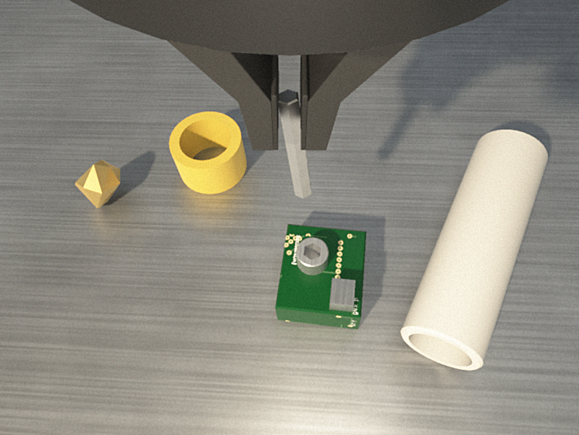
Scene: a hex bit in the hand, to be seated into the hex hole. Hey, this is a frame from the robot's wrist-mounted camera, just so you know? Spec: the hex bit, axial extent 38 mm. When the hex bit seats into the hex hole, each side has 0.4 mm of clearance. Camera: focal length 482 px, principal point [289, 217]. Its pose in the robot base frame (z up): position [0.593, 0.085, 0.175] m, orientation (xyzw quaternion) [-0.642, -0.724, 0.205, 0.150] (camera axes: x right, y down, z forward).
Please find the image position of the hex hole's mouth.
[312, 251]
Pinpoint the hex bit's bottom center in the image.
[303, 191]
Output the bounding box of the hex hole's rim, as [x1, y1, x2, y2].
[303, 243, 320, 259]
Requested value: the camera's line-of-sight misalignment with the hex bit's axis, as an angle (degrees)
38°
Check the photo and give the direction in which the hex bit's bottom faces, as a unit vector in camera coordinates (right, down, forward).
[0.12, 0.56, 0.82]
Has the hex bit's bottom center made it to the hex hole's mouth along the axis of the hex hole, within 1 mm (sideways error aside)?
no
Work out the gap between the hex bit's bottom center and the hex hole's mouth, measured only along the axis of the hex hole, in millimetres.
27 mm
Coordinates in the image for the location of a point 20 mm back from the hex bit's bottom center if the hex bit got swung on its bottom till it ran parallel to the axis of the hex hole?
[301, 152]
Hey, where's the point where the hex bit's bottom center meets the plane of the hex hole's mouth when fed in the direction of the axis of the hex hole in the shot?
[304, 231]
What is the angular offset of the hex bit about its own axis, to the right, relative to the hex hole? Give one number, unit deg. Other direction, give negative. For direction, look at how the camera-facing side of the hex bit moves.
8
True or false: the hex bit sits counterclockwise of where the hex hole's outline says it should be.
True.
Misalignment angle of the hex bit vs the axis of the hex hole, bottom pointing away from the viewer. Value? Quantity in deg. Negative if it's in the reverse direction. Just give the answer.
-5
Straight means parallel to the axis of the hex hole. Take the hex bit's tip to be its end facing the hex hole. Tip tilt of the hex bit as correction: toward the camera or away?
As correction, the tip should be tilted 5° away from the camera.
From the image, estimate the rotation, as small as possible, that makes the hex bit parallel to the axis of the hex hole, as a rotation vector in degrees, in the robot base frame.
[-5, 4, 0]
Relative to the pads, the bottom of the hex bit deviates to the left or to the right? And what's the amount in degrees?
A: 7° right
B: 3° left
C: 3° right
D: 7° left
A
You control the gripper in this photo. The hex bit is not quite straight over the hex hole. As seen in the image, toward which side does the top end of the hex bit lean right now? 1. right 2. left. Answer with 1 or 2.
2
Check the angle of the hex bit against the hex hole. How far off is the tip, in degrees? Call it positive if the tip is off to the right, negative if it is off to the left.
+4°
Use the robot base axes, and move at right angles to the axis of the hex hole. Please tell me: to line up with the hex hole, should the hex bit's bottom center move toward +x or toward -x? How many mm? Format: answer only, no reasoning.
+x, 7 mm
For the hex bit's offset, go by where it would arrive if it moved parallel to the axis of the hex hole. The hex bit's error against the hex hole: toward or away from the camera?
Away
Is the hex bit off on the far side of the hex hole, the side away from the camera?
Yes
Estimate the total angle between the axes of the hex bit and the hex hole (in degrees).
7°
